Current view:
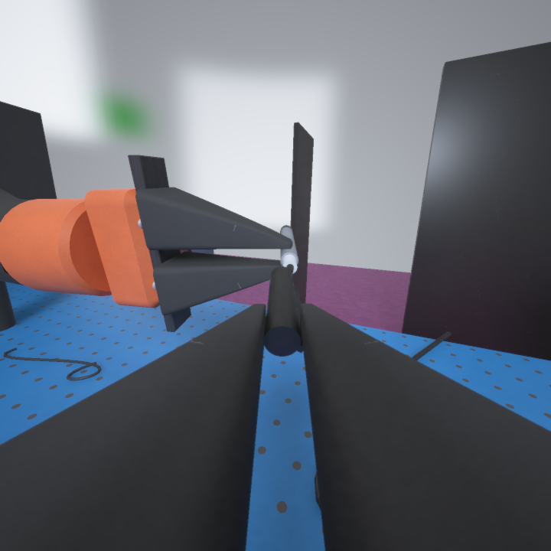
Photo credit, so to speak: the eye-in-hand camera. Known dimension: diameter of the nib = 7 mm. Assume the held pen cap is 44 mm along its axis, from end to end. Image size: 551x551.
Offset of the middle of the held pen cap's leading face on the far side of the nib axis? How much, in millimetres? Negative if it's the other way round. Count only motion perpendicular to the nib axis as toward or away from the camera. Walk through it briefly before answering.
Leading end at [281, 276], nib at [290, 272]
Gap along the axis ≈ 0.1 mm
Pushed straight on, it lands at [281, 276]
Its miss has a component of 3.7 px further from the camera
Scale that way ≈ 2.18 px/mm
Offset = 3.7 / 2.18 = 1.7 mm
Final answer: 1.7

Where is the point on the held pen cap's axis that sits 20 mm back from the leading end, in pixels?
[281, 298]

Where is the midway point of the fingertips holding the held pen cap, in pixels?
[283, 314]

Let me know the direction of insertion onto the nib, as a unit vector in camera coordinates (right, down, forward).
[0.02, -0.38, 0.93]

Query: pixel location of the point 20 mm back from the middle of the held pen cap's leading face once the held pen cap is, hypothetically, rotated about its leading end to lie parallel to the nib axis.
[281, 298]
